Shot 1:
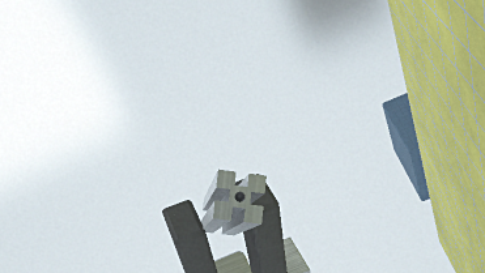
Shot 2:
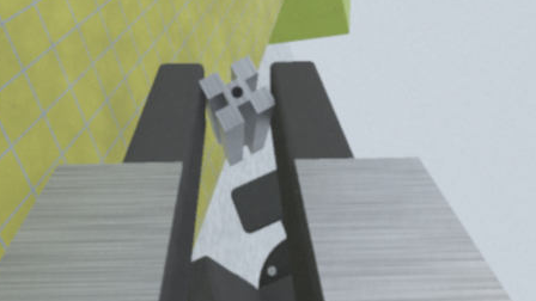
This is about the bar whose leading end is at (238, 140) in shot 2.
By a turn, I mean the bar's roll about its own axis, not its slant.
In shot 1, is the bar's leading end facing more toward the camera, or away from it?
Toward
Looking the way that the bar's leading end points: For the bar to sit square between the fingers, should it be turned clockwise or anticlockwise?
Clockwise
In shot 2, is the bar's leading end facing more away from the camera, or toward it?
Away
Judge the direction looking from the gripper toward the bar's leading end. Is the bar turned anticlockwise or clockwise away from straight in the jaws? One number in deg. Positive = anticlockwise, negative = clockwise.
28
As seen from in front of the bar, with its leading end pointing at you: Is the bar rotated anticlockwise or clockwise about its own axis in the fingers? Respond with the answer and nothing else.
Clockwise
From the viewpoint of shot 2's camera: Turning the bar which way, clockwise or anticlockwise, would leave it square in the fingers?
Clockwise
